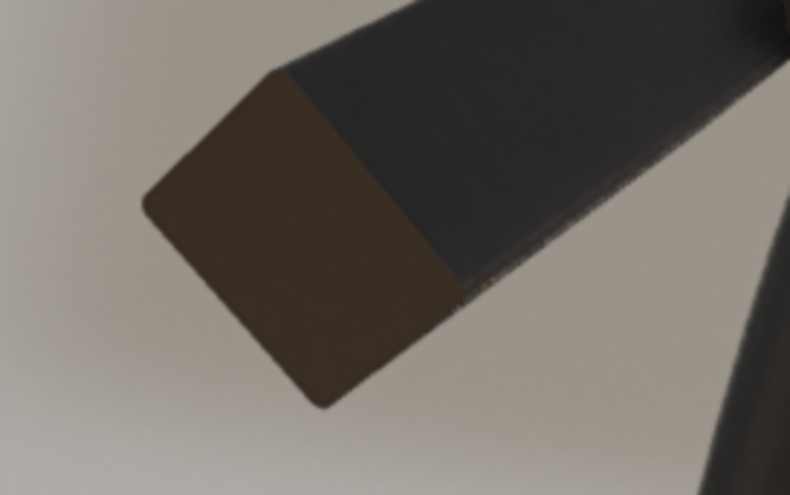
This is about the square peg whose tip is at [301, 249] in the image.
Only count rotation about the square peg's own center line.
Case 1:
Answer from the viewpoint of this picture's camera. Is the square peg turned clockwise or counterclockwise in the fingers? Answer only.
Counterclockwise

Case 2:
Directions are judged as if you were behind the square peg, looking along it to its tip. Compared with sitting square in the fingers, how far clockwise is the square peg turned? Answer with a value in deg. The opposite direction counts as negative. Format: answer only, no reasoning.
31

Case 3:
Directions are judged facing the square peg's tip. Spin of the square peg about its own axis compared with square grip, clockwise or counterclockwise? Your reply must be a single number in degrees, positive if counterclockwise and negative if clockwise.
31

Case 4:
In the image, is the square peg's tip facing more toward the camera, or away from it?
Toward

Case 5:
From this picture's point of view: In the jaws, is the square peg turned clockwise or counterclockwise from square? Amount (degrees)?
Counterclockwise, 31°
